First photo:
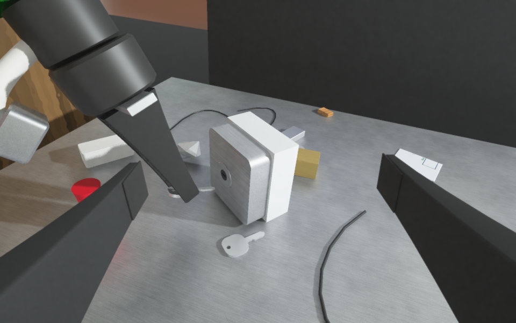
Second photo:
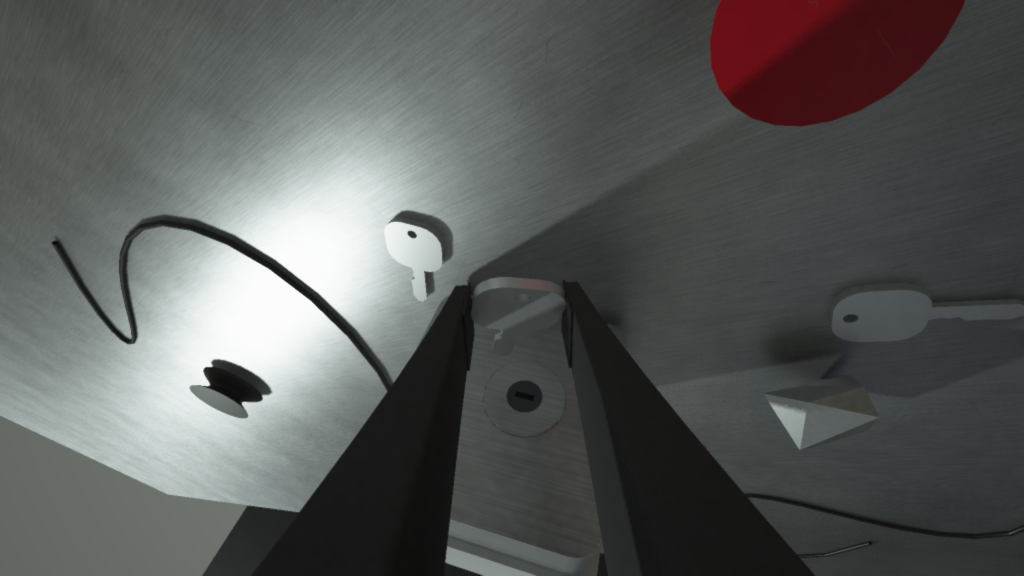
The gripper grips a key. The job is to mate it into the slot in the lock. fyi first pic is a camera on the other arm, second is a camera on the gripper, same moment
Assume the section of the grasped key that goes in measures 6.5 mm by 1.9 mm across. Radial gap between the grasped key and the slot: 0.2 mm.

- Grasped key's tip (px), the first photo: (214, 188)
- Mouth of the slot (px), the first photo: (223, 175)
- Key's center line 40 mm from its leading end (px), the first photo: (174, 191)
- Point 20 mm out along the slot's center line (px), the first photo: (206, 181)
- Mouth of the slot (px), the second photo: (524, 396)
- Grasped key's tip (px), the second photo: (499, 353)
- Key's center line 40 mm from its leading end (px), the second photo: (521, 294)
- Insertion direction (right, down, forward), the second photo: [0.01, 0.68, 0.73]
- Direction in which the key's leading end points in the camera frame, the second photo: [-0.16, 0.50, 0.85]
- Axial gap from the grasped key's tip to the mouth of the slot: 16.5 mm
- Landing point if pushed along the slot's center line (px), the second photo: (500, 380)
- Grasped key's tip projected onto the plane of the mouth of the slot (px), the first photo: (228, 182)

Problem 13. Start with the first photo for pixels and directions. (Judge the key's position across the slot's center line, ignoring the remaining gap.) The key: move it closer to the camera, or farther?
Farther

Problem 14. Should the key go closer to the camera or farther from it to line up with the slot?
Farther

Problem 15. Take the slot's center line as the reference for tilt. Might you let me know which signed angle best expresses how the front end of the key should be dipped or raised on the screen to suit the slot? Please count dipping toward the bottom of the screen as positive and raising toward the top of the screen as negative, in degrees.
-16°

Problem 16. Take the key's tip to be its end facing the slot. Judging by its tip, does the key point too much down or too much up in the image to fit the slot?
down

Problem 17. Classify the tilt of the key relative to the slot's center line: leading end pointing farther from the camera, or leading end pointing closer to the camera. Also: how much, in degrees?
Closer, 3°

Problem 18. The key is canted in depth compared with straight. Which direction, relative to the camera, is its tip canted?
Toward the camera

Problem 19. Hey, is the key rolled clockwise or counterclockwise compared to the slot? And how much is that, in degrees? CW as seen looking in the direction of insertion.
Counterclockwise, 17°

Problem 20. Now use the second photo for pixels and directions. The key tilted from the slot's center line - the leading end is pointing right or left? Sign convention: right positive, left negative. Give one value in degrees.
-10
